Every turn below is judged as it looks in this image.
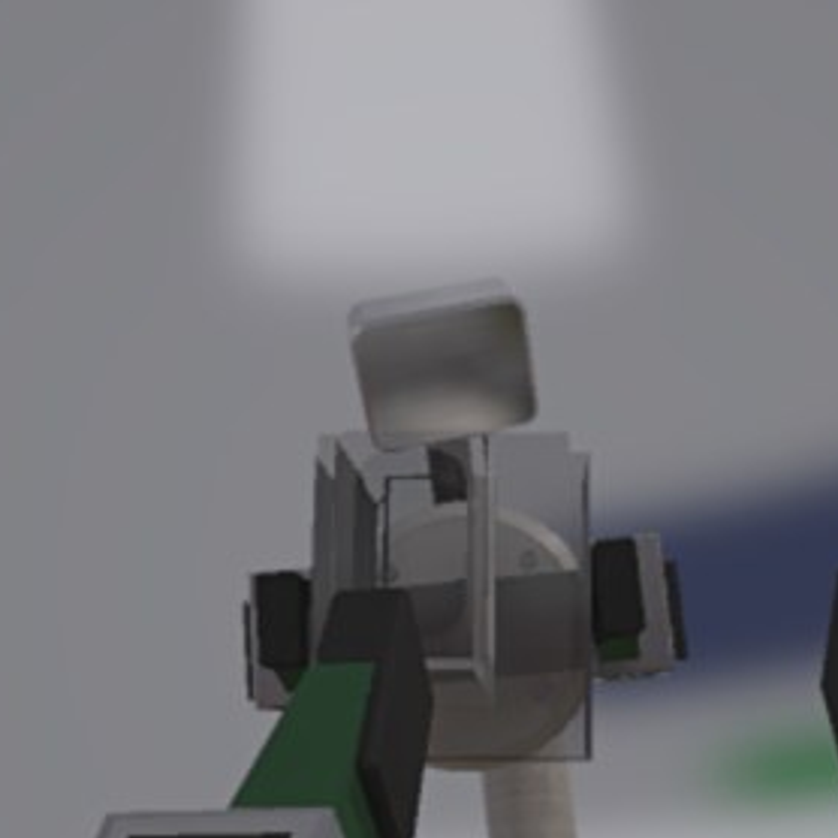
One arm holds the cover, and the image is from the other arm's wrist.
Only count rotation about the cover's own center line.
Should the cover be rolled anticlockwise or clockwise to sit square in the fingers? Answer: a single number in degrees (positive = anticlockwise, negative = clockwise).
+6

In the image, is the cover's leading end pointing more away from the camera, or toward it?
Toward
